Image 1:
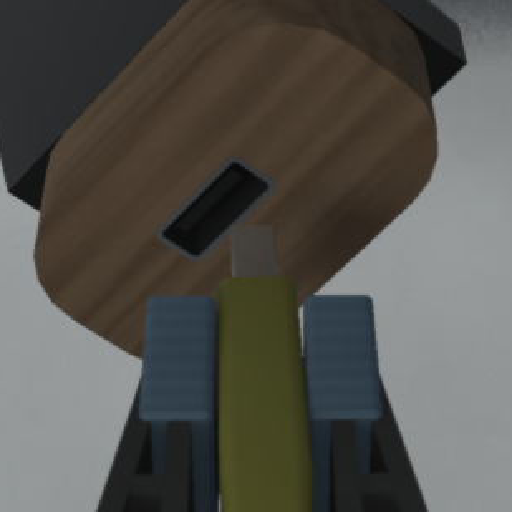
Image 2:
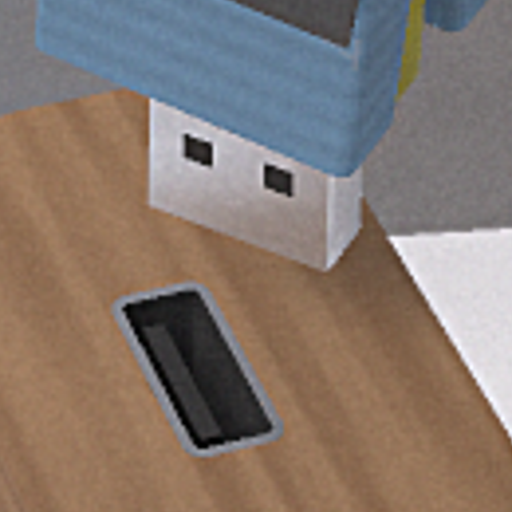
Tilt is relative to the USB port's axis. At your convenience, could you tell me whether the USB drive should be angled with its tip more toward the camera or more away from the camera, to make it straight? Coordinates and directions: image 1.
Toward
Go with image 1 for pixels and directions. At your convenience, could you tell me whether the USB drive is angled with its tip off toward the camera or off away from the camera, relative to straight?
Away
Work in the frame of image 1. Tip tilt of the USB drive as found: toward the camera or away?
As found, the tip is tilted 3° away from the camera.
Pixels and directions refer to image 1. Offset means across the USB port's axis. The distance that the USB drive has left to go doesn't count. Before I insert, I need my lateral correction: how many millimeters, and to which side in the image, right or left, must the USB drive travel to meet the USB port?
4.0 mm, left
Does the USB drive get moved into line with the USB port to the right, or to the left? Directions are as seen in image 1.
left
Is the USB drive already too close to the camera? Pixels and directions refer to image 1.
No
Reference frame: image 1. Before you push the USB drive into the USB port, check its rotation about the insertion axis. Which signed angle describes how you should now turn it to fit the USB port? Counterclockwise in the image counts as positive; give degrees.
-40°
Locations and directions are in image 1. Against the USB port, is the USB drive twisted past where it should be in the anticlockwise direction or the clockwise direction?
anticlockwise
